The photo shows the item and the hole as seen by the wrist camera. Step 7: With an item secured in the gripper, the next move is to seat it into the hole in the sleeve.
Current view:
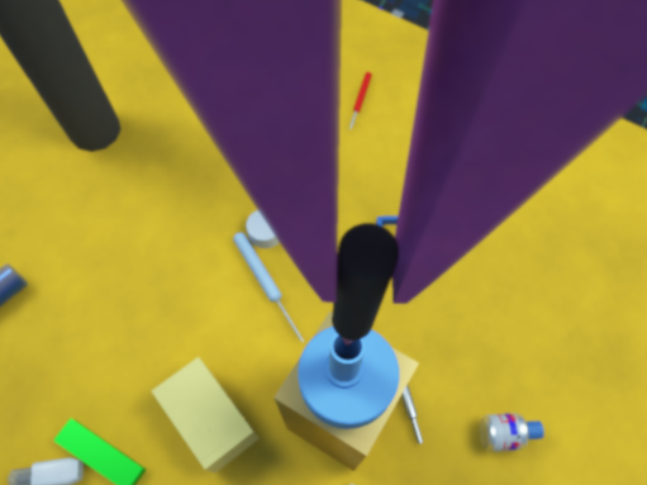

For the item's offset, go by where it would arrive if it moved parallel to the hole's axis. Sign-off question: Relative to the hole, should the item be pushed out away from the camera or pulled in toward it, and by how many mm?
Out away from the camera, 1 mm
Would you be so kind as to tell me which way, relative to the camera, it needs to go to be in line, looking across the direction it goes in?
Away from the camera
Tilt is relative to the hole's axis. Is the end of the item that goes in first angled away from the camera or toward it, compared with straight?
away
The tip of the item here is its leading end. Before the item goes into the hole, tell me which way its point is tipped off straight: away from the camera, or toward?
Away
